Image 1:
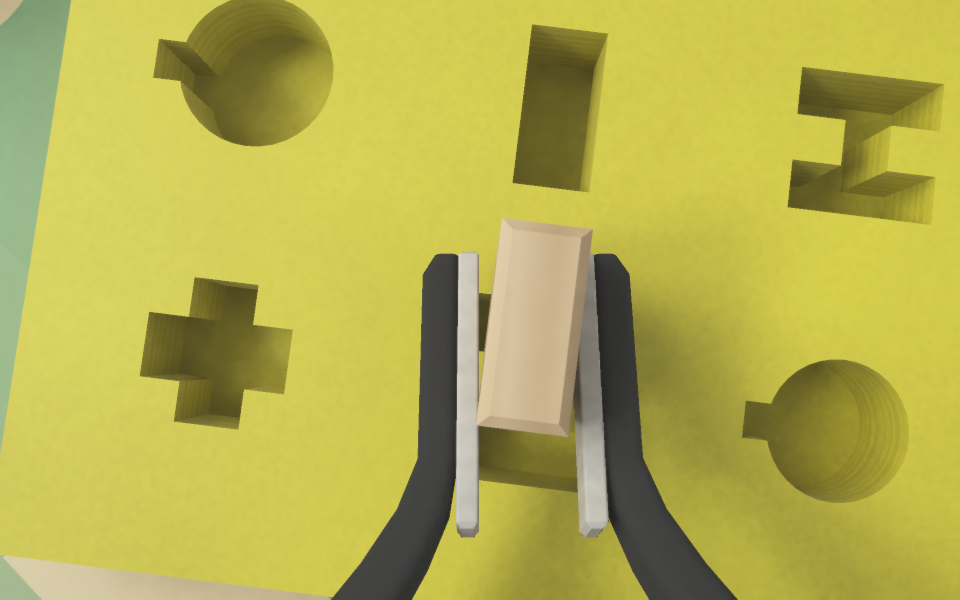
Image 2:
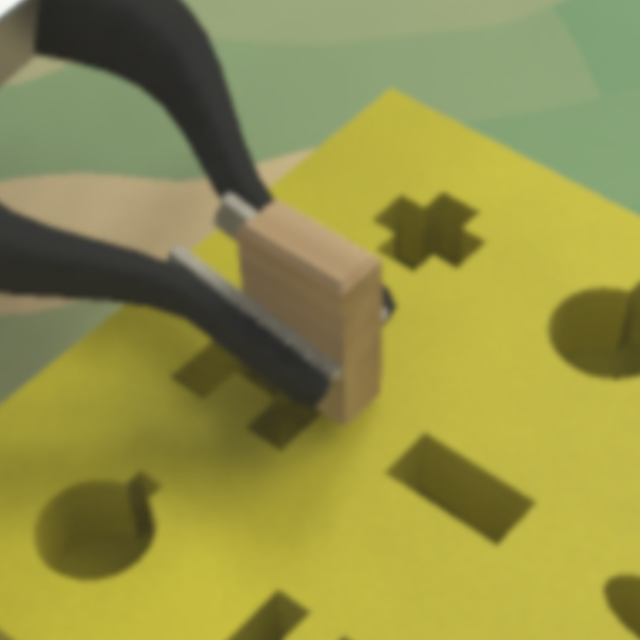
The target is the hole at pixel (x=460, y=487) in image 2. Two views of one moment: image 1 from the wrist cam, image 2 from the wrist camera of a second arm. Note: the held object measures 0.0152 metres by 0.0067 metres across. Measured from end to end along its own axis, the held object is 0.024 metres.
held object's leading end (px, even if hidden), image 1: [520, 334]
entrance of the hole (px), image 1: [560, 107]
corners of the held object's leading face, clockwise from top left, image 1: [504, 263], [553, 269], [537, 405], [487, 399]
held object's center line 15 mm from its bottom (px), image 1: [529, 329]
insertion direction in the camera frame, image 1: [0.00, 0.06, 1.00]
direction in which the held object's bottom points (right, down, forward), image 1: [0.00, 0.06, 1.00]
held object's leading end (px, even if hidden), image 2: [315, 383]
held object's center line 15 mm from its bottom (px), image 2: [310, 297]
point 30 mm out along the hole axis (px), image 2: [474, 306]
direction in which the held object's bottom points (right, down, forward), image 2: [0.02, 0.58, 0.81]
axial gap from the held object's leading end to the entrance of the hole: 0.2 mm
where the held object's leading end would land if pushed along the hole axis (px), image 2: [315, 384]
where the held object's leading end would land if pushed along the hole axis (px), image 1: [520, 334]

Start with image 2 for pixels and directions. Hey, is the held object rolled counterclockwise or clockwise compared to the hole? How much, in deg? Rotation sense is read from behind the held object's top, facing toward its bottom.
0 degrees

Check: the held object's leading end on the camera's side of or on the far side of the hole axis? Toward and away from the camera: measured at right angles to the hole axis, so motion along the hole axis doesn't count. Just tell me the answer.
far side

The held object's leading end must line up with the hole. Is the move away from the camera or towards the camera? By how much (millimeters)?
15.2 mm towards

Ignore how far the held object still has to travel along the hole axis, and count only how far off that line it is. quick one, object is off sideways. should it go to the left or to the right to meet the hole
to the right

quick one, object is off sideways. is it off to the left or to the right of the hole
to the left

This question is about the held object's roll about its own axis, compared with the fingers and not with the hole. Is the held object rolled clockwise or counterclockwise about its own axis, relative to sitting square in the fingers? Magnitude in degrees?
7 degrees clockwise

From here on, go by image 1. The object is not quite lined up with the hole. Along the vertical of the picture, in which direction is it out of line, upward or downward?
Downward

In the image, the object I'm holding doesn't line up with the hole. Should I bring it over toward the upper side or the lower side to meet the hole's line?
upper
